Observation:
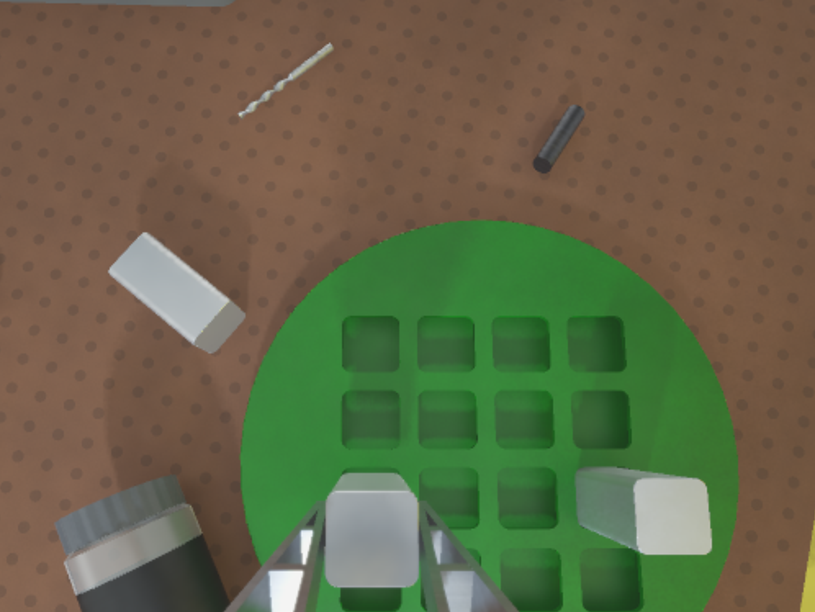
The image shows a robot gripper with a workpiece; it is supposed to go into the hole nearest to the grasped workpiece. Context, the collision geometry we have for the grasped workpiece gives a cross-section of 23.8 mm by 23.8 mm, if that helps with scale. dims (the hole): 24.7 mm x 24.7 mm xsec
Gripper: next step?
It's lined up and straight, so push it straight in.
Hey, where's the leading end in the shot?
(371, 506)
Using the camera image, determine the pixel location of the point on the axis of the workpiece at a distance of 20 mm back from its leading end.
(371, 517)
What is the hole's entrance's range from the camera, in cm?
17.7 cm
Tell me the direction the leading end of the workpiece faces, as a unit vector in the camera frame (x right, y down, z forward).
[-0.01, 0.12, 0.99]
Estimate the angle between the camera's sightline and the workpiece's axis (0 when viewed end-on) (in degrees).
9.7
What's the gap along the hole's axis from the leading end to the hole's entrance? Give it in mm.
Hard to tell when looking along the axis: probably 4 to 23 mm. A side view would settle it.
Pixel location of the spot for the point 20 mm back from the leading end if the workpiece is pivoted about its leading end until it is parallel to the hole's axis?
(371, 517)
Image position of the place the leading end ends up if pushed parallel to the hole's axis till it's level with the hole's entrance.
(371, 498)
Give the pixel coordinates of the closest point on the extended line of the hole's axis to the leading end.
(370, 505)
